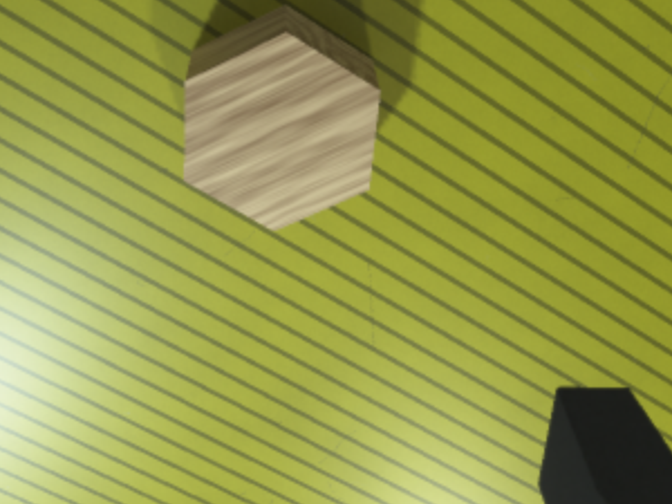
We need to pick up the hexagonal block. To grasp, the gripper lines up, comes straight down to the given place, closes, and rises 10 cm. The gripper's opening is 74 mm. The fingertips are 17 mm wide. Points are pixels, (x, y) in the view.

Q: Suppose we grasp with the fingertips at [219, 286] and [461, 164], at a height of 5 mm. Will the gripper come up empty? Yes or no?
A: Yes
